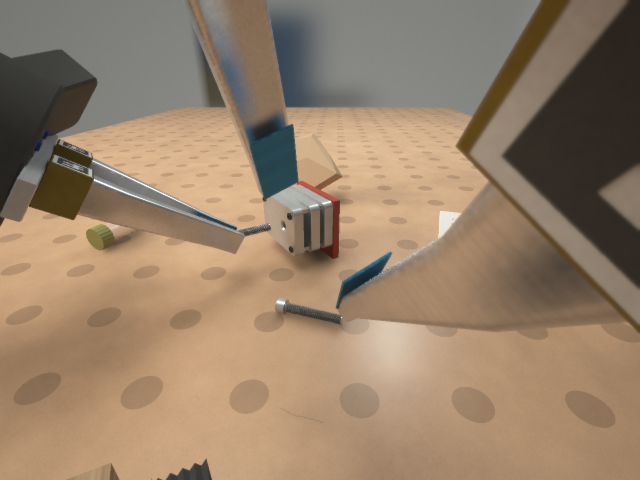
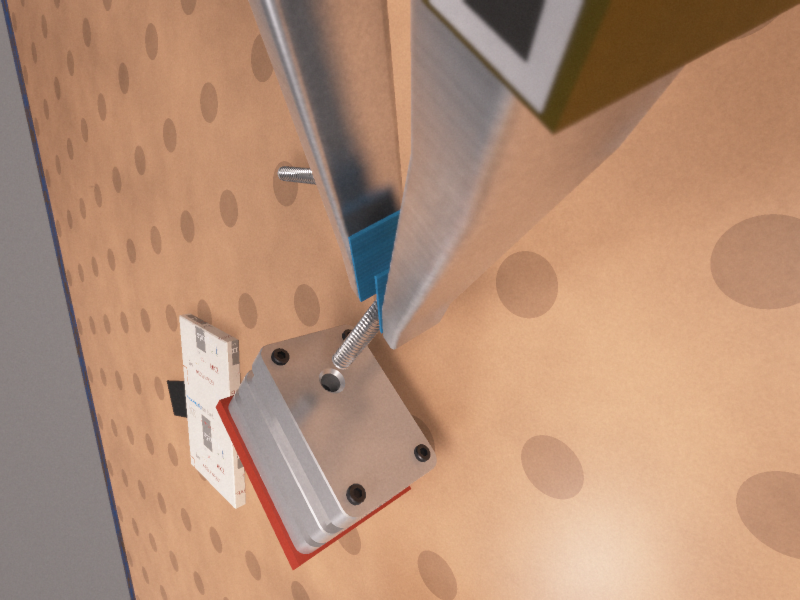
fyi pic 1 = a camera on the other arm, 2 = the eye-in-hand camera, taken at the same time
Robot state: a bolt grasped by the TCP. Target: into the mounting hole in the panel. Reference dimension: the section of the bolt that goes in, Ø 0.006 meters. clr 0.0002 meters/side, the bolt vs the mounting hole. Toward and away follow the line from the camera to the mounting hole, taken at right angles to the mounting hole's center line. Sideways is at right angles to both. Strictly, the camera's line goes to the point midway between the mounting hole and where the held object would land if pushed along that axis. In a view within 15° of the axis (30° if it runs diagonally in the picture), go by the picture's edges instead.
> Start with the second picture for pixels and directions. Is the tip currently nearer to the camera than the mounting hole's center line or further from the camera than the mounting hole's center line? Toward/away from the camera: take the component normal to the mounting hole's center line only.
Nearer

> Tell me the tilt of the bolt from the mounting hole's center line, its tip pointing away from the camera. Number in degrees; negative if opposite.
0

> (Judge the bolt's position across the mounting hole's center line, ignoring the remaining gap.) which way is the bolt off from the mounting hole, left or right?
left

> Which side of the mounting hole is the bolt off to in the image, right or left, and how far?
Left, 1.6 mm

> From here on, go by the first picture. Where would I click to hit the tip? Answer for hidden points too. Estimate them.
(269, 226)

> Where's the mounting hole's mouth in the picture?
(283, 225)

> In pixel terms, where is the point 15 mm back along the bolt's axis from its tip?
(250, 231)

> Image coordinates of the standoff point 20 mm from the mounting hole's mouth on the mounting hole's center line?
(259, 231)

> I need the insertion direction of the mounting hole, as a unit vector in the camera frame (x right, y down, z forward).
[0.85, -0.24, 0.47]

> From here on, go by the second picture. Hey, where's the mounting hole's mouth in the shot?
(332, 380)

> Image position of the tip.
(341, 361)

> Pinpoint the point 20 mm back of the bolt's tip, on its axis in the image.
(373, 320)

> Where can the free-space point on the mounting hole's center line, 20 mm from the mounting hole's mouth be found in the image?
(361, 344)

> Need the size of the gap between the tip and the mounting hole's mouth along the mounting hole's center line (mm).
11.5 mm

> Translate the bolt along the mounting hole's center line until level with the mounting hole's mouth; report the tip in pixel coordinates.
(325, 381)

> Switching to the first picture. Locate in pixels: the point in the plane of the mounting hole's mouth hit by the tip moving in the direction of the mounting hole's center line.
(283, 223)
